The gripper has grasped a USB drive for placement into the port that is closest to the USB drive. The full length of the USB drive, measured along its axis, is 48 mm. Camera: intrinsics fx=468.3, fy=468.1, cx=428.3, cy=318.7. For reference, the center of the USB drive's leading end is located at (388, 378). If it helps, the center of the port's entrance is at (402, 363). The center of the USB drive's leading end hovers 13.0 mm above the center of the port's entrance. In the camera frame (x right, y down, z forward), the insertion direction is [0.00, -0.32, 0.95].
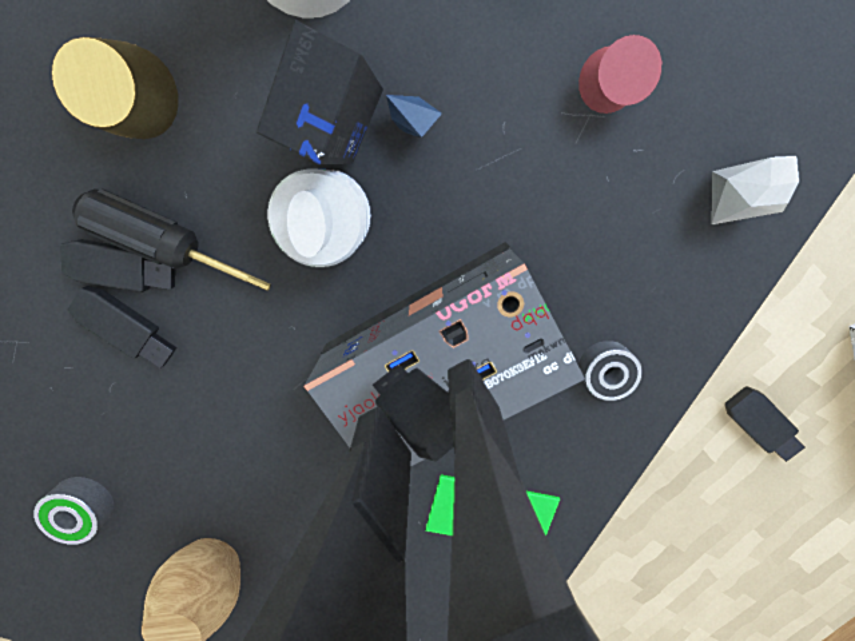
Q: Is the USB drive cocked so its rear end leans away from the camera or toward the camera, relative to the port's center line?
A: Toward
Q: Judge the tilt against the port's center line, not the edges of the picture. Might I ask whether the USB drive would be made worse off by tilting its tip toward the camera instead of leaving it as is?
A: No
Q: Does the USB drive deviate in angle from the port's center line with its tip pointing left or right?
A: Left
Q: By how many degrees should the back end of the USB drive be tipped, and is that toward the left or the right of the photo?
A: 24°, toward the left.
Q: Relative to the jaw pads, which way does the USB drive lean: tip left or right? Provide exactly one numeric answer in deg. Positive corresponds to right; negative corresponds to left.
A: -23
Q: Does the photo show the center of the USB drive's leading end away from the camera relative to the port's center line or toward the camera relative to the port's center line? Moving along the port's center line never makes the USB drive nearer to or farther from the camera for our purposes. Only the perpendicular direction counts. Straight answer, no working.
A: Away
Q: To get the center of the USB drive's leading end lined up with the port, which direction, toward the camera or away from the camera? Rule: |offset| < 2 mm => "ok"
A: ok
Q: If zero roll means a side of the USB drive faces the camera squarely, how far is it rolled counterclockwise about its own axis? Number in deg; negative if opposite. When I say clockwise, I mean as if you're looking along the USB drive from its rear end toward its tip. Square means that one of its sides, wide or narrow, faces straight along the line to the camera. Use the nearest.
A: -9
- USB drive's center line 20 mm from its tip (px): (409, 399)
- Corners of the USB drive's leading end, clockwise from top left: (371, 384), (398, 363), (404, 372), (378, 393)
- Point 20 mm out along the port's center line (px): (398, 386)
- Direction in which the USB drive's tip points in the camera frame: [-0.43, -0.24, 0.87]
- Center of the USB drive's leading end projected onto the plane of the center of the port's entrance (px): (390, 363)
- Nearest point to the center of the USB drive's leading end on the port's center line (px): (400, 377)
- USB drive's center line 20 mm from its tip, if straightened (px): (383, 405)
